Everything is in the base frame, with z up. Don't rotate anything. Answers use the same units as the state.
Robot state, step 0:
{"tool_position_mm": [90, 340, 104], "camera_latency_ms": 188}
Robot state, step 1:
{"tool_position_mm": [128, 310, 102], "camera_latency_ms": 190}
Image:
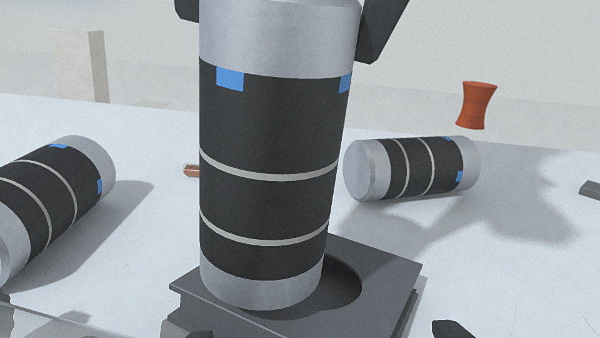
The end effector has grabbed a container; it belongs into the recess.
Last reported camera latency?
190 ms
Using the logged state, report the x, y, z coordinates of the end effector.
[128, 310, 102]
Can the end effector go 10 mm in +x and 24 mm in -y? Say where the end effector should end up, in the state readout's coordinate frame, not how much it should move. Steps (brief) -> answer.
Now at [128, 310, 102]
Move by [10, -24, 0]
x: 128 + 10 = 138
y: 310 - 24 = 286
z: 102 + 0 = 102
So: [138, 286, 102]
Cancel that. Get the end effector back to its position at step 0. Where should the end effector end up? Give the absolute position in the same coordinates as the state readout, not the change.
[90, 340, 104]
